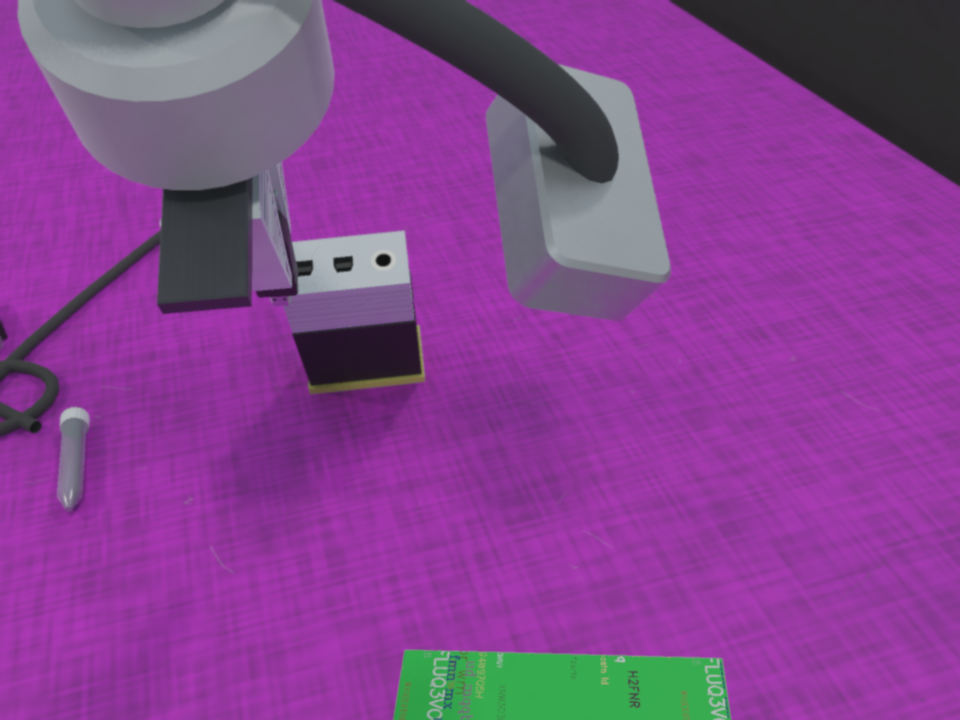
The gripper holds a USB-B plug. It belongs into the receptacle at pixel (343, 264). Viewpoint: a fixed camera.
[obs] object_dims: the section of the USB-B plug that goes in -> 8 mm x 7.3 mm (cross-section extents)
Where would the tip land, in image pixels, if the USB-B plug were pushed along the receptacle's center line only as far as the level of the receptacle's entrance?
[296, 340]

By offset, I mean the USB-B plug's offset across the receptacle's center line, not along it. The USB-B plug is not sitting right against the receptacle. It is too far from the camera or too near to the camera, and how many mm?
Too near to the camera, by 28.7 mm.

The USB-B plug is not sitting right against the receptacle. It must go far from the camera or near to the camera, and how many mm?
Far from the camera, by 28.7 mm.

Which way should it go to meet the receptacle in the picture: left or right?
Right

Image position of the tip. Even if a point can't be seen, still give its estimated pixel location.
[281, 297]

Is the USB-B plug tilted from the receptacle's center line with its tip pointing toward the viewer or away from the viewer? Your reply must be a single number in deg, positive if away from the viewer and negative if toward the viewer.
5

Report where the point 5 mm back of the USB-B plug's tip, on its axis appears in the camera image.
[279, 291]

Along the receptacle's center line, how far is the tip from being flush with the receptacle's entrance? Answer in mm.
33.8 mm

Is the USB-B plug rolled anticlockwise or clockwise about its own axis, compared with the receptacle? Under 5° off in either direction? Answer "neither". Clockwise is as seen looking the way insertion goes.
neither

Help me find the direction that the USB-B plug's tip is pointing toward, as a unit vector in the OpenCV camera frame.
[-0.07, 0.39, 0.92]
